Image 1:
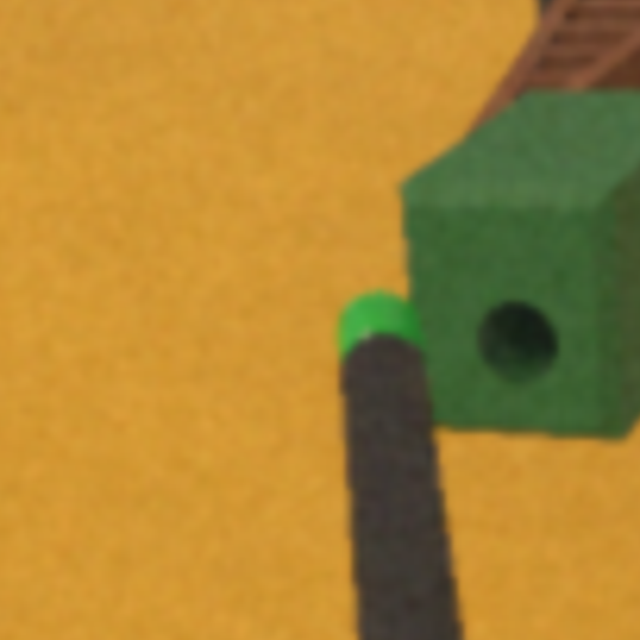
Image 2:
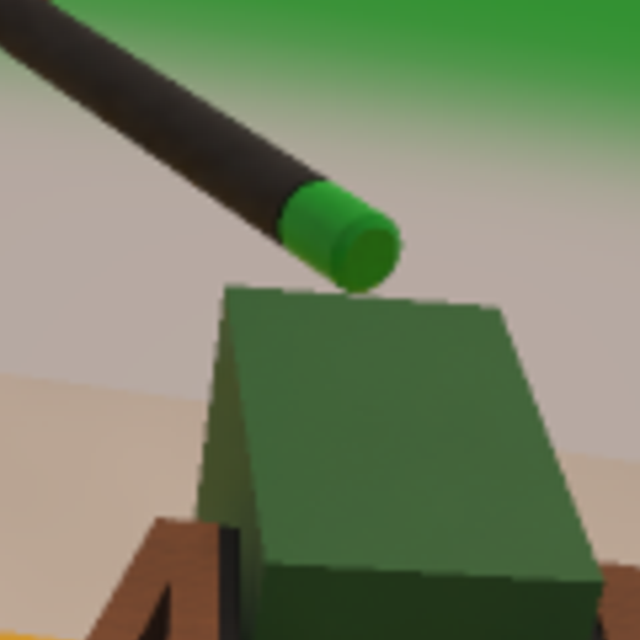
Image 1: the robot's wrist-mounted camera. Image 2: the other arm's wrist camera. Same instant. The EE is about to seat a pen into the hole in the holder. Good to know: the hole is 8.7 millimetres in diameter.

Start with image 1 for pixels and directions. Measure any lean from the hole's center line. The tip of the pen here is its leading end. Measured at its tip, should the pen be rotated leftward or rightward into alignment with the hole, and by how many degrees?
Rightward, 25°

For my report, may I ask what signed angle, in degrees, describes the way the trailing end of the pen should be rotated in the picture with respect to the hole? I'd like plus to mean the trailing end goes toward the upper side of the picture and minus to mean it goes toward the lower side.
+3°

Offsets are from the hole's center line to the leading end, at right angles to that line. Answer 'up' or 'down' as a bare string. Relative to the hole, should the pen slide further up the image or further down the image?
down

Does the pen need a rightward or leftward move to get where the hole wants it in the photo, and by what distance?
Rightward, 6.5 mm

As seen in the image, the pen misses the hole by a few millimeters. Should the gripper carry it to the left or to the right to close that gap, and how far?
To the right, 6.5 mm

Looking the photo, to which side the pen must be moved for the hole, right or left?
Right
